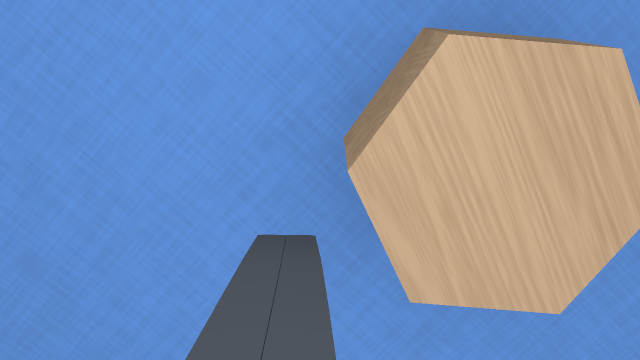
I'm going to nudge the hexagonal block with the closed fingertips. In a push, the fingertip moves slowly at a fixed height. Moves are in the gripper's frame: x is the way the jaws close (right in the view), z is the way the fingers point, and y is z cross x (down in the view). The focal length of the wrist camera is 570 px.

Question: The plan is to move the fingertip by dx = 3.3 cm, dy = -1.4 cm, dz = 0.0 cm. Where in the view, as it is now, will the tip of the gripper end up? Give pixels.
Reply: [421, 191]

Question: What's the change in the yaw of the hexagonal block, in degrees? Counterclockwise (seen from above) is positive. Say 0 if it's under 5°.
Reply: 0

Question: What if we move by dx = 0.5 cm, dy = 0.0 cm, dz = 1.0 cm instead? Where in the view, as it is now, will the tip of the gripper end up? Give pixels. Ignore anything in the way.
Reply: [306, 228]
